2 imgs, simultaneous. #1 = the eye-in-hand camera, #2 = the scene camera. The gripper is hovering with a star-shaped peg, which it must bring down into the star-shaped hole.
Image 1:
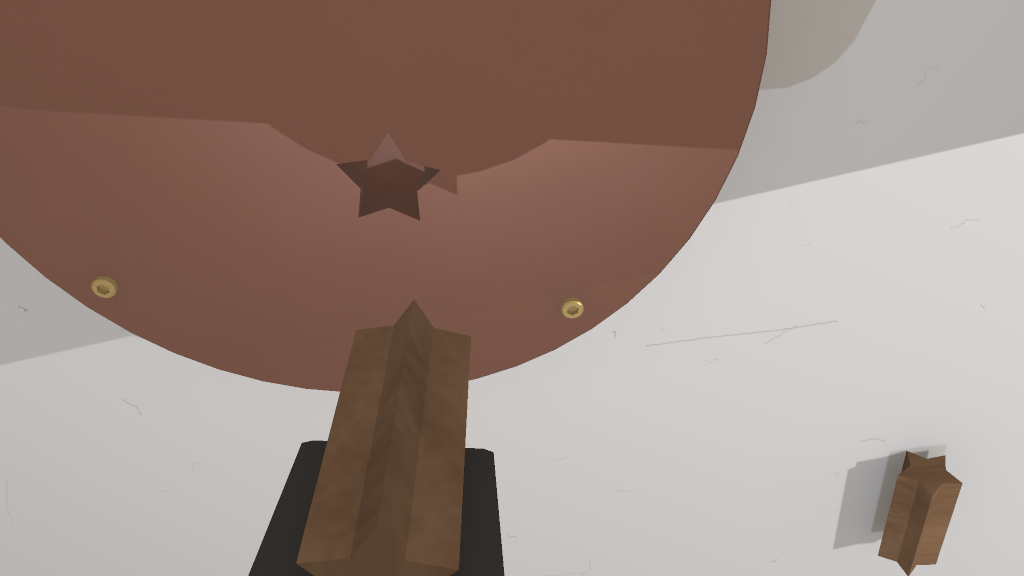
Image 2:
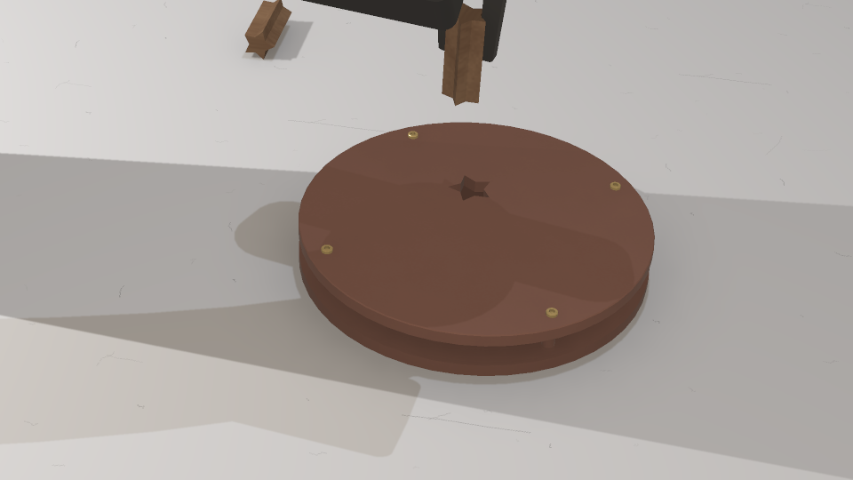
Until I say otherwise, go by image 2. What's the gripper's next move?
Tilt the star-shaped peg's tail end 3° to the far side, pivoting on its tip. Move the star-shaped peg 6.3 mm right and 4.3 mm to the near side. Then guide it straight in.
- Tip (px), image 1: (413, 347)
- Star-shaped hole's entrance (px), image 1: (388, 182)
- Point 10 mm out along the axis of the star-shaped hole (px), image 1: (383, 211)
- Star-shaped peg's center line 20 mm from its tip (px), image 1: (397, 453)
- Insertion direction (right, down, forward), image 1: [-0.03, -0.60, 0.80]
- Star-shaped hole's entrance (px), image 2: (470, 188)
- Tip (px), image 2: (462, 95)
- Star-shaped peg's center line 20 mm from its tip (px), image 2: (465, 52)
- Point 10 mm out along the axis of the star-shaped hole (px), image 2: (472, 168)
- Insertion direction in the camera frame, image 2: [-0.04, 0.79, 0.61]
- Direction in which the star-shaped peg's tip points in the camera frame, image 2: [-0.05, 0.76, 0.65]
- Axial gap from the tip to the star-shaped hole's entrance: 41.9 mm
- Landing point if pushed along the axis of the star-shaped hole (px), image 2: (456, 181)
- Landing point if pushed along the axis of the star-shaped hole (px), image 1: (429, 194)

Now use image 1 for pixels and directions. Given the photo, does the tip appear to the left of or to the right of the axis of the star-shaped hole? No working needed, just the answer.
Right

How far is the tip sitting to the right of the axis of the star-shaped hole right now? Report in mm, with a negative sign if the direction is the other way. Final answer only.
7.5
